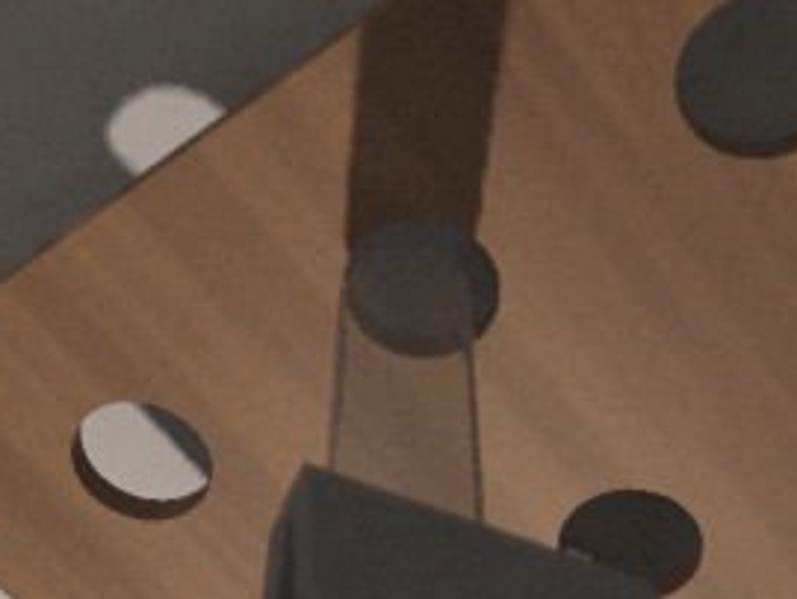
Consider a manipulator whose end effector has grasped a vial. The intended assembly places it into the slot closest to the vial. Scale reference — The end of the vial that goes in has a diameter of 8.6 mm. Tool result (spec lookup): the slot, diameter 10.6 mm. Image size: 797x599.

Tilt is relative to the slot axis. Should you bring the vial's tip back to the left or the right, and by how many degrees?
The right, 6°
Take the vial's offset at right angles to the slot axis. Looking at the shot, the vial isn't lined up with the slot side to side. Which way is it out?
Left
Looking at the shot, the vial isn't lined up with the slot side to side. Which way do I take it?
Right
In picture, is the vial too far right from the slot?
No
